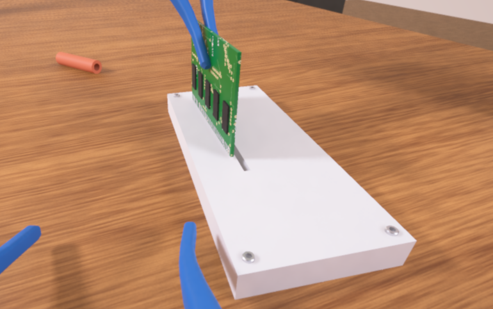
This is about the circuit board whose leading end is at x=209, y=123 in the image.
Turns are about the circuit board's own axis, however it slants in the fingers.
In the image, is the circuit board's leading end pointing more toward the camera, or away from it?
away
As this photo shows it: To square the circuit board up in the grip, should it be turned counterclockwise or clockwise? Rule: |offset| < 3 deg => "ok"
ok
